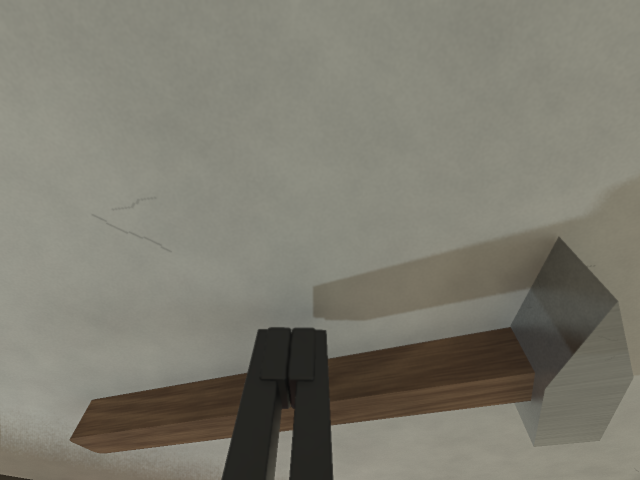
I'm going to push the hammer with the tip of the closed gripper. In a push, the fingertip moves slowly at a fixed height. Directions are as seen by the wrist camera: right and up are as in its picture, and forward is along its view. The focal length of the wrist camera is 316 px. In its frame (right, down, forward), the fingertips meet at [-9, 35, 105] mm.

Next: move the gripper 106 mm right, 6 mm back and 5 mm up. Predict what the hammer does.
It slides, and turns clockwise by about 35° (seen from above).

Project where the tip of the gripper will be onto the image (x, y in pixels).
[630, 334]

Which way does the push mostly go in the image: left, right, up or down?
right

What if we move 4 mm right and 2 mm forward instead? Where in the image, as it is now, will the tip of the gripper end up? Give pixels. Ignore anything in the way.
[305, 342]
